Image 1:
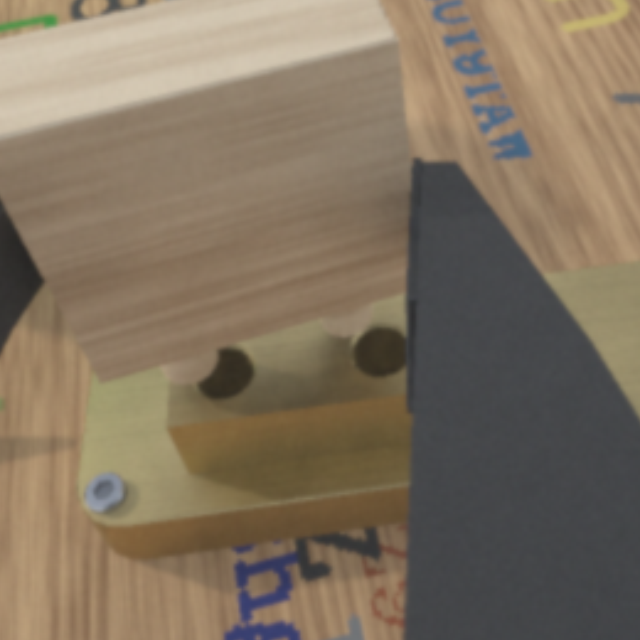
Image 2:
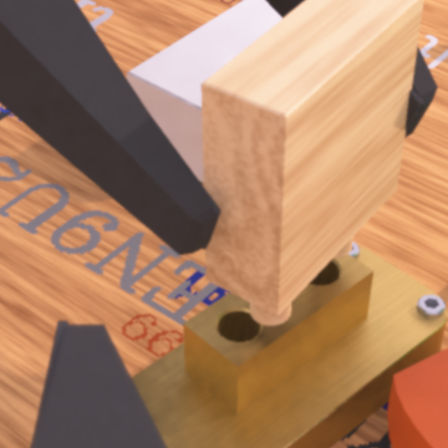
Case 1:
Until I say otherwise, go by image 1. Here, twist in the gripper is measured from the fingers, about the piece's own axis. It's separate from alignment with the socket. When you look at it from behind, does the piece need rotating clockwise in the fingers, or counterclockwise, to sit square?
clockwise

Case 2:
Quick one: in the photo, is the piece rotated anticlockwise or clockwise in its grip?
It's rotated anticlockwise in its grip.

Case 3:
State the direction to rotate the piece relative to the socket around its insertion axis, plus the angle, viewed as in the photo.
clockwise, 11°

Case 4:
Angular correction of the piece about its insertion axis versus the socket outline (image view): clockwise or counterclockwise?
clockwise

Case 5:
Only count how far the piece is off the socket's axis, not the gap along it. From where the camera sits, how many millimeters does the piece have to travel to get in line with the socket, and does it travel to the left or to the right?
4 mm, to the right

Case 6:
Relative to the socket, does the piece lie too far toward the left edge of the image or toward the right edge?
It lies too far toward the left edge.

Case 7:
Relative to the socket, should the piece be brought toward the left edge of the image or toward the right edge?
It should be brought toward the right edge.

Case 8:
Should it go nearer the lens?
Yes

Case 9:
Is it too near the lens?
No
